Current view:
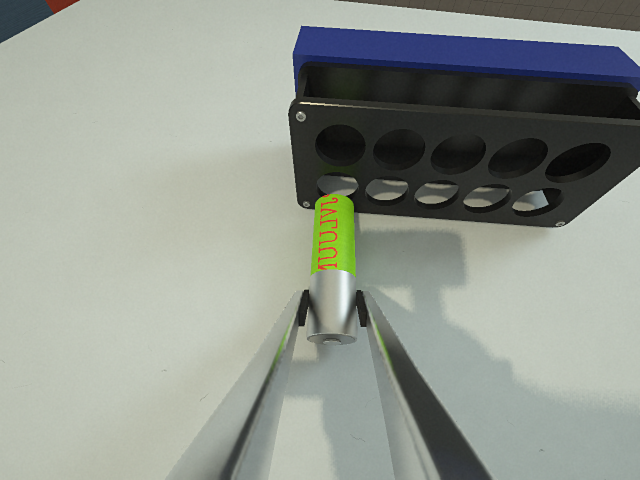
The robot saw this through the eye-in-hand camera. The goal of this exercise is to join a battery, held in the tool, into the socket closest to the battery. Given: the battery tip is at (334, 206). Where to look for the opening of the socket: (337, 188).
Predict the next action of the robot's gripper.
Swing the battery's back end 3° left, pivoting on its tip. Shift the battery 0.7 mm right and 7.4 mm towards the camera. Then push it straight in.
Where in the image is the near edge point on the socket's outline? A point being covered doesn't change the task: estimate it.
(338, 172)
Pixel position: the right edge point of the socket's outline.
(358, 190)
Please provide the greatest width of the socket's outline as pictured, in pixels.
43
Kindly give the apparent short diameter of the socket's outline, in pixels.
30
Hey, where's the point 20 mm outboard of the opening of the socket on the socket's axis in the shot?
(334, 217)
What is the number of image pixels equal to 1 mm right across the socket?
1.9
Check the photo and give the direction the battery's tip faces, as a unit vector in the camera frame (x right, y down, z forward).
[0.02, -0.85, 0.53]
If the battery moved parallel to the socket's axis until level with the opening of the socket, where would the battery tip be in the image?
(335, 197)
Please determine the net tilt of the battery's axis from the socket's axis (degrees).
3
